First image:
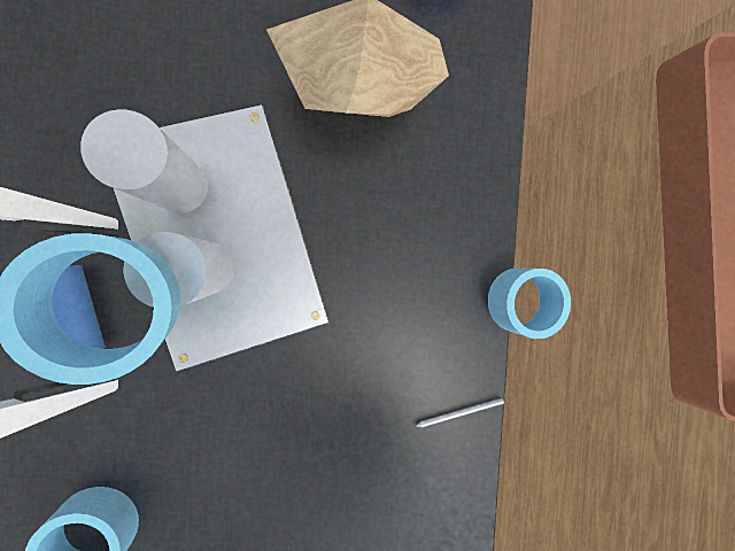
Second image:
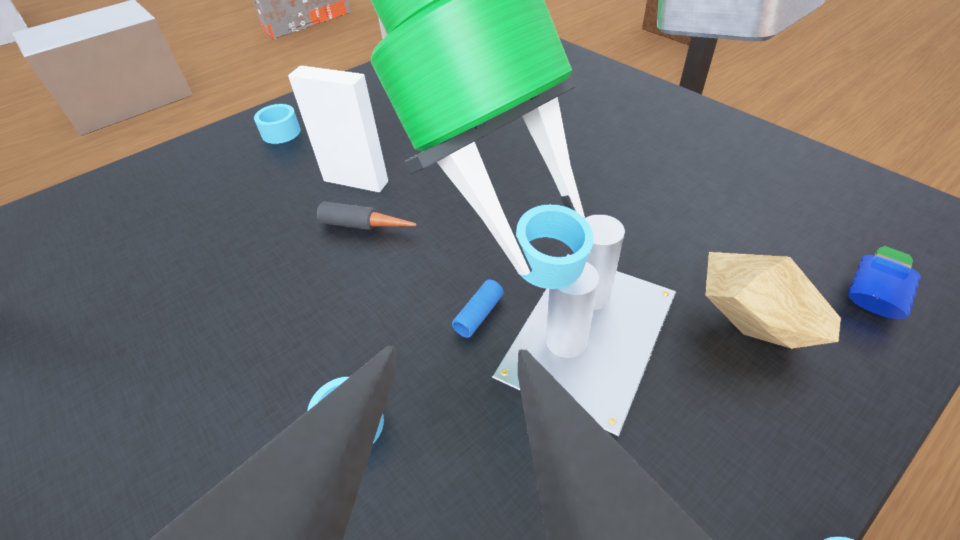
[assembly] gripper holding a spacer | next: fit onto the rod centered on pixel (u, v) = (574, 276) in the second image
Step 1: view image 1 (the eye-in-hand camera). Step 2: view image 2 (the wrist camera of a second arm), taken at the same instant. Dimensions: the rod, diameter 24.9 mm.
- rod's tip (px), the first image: (165, 270)
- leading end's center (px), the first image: (111, 300)
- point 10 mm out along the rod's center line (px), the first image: (154, 271)
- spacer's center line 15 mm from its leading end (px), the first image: (94, 306)
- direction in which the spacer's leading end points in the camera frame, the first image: [-0.33, -0.05, 0.94]
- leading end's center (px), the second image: (548, 258)
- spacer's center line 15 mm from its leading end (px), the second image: (553, 240)
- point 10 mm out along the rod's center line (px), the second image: (576, 263)
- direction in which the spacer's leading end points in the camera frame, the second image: [-0.05, 0.58, 0.81]
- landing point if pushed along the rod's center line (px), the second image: (547, 274)
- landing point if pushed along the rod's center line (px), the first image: (128, 296)
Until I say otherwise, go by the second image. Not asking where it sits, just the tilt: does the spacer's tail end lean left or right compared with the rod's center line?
right
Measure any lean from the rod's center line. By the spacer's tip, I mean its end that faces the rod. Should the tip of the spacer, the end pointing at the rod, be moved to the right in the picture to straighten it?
Yes
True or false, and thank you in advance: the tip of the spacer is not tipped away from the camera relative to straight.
False
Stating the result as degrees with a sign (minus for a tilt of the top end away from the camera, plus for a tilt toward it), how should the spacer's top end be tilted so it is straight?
-6°
